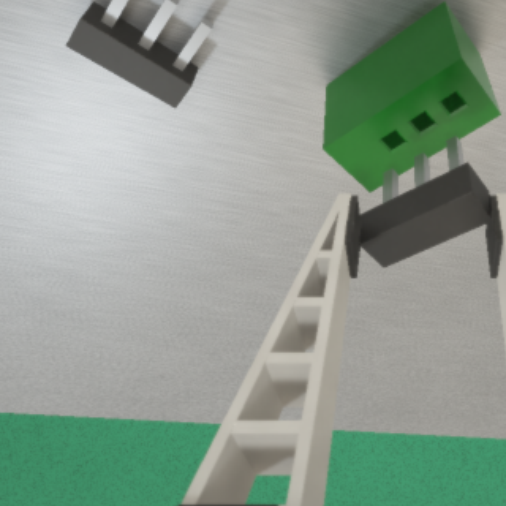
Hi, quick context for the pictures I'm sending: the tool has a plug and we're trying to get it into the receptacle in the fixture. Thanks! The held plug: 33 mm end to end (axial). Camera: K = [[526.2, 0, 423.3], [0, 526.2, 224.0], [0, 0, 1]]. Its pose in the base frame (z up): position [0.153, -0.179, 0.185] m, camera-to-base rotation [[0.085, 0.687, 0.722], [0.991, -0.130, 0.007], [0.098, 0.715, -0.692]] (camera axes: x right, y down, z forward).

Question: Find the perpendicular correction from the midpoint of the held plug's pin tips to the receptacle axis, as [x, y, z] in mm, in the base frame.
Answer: [-5.8, 1.9, 0.0]
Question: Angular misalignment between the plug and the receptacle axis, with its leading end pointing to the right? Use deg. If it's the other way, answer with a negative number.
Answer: 4
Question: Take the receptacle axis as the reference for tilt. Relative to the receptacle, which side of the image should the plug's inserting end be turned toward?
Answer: Left
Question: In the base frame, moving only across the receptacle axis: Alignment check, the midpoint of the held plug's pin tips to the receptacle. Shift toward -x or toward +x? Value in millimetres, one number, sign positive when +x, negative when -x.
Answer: -5.8
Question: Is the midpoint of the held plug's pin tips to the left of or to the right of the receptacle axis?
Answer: Left
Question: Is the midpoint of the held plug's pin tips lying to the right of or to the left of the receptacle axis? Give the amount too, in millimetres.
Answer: Left, 2.2 mm
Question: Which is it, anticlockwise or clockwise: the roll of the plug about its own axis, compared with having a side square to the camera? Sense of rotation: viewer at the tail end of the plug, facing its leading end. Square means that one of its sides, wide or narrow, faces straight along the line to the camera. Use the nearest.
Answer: Anticlockwise
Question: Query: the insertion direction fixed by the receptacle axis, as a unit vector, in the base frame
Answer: [0.00, 0.00, -1.00]
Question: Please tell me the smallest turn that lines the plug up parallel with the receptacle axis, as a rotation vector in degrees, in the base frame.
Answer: [-4, 1, 0]
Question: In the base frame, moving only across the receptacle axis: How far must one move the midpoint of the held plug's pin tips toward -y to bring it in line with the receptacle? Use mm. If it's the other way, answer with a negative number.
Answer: -1.9
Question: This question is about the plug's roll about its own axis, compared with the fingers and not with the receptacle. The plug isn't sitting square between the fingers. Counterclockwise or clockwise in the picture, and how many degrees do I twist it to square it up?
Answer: Clockwise, 32°
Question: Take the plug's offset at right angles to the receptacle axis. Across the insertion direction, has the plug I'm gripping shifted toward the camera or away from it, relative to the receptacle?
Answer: It has shifted away from the camera.
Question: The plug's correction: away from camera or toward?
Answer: Toward the camera.
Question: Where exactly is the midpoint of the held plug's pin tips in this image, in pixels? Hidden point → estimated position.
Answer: [421, 158]
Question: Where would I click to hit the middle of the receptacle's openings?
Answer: [422, 123]
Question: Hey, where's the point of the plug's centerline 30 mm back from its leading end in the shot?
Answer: [424, 224]
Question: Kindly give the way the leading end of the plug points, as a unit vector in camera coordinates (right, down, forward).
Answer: [-0.03, -0.72, 0.70]
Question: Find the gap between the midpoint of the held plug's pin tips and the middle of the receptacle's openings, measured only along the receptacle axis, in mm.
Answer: 10.8 mm
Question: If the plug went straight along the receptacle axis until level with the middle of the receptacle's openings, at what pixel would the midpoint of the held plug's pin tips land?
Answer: [418, 138]
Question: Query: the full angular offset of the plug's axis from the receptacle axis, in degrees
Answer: 4 degrees
